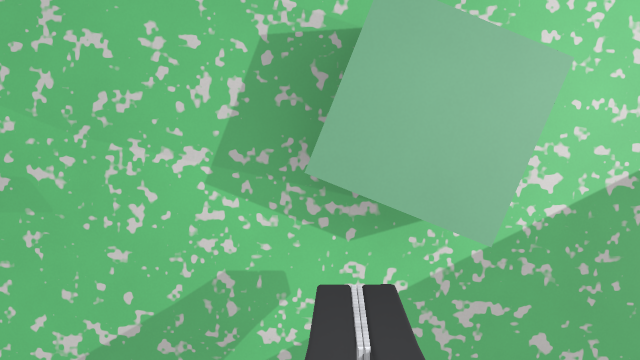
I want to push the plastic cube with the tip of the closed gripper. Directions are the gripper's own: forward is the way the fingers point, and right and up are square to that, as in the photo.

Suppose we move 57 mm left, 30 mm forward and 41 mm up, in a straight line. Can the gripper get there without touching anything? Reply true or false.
true

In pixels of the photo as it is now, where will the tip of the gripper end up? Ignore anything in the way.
(168, 132)

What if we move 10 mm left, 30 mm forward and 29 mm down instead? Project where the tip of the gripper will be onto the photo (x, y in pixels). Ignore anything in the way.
(321, 313)

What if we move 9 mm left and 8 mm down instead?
(323, 321)
